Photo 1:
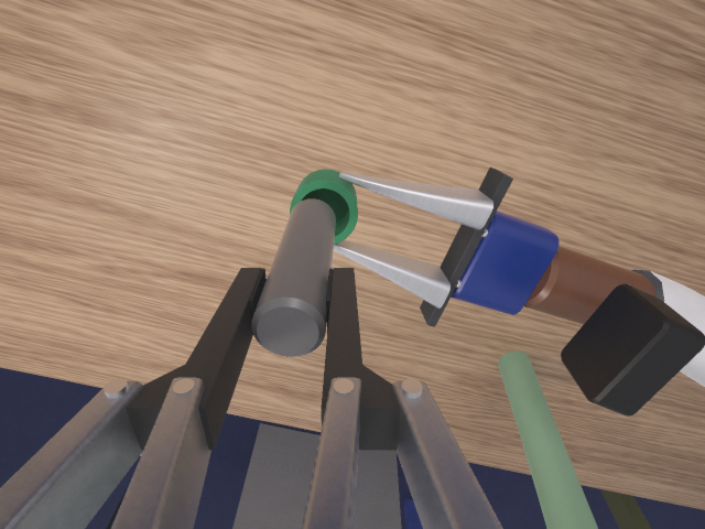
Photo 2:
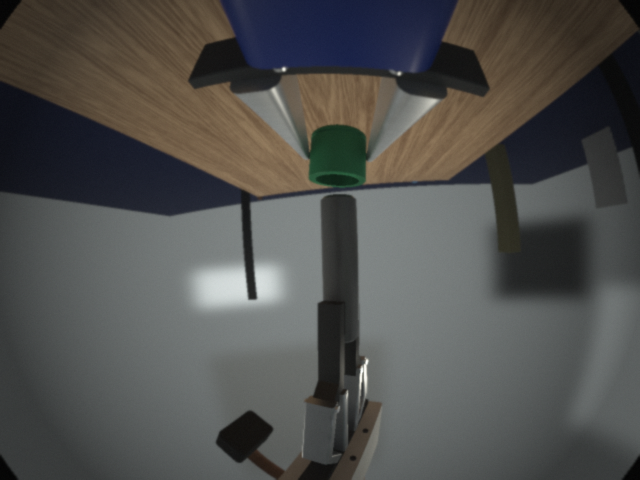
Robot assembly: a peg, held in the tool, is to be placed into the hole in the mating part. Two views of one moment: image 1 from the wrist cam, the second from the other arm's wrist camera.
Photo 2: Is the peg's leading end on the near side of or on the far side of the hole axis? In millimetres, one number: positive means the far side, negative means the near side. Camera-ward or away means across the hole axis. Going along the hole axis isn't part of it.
4.6
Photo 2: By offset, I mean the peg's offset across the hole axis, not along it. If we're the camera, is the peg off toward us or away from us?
away from us
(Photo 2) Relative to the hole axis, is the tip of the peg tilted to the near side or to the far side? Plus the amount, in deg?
Far side, 1°
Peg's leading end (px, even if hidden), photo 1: (313, 219)
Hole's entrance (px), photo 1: (323, 214)
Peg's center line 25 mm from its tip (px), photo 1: (308, 240)
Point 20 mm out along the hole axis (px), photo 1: (321, 226)
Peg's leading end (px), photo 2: (338, 197)
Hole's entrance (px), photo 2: (337, 180)
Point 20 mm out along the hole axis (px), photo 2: (335, 212)
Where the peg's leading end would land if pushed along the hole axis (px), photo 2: (338, 182)
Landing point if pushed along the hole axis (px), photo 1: (314, 213)
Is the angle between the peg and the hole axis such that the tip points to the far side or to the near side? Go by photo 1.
Near side
